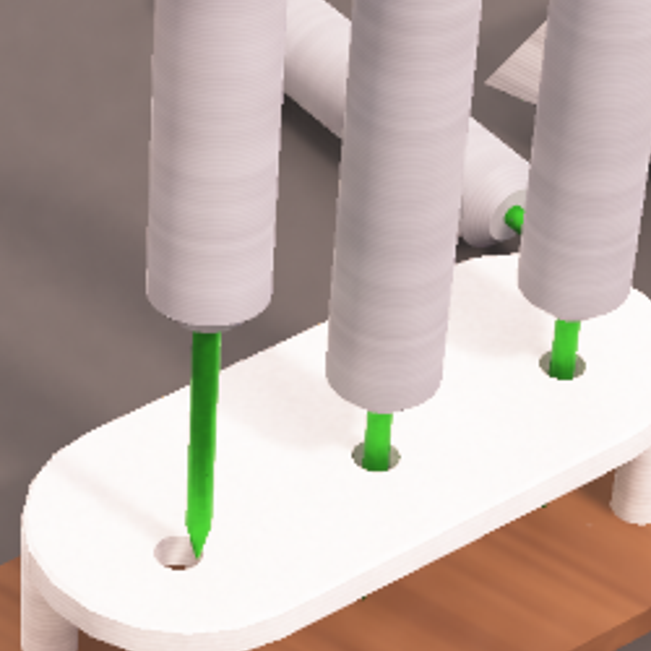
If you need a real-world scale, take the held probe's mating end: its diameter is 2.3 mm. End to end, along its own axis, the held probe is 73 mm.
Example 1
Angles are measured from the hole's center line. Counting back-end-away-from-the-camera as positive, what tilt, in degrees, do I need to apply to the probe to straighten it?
-6 degrees
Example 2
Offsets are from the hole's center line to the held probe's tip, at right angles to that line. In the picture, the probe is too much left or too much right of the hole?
Too much right
